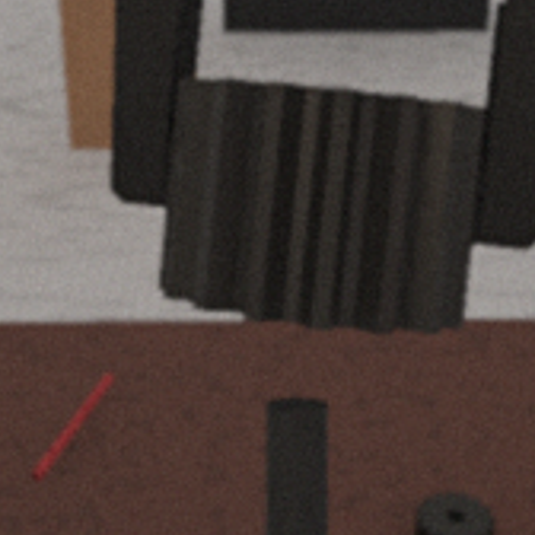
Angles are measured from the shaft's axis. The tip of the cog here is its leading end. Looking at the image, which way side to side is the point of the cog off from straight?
Left

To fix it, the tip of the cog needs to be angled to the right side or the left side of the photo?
It needs to be angled to the right side.

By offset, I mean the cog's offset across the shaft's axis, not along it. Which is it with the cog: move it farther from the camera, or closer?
Move it farther from the camera, 2.4 mm.

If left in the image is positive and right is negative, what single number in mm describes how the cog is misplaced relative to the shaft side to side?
-1.7 mm

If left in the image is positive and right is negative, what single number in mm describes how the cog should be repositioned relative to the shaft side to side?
+1.7 mm
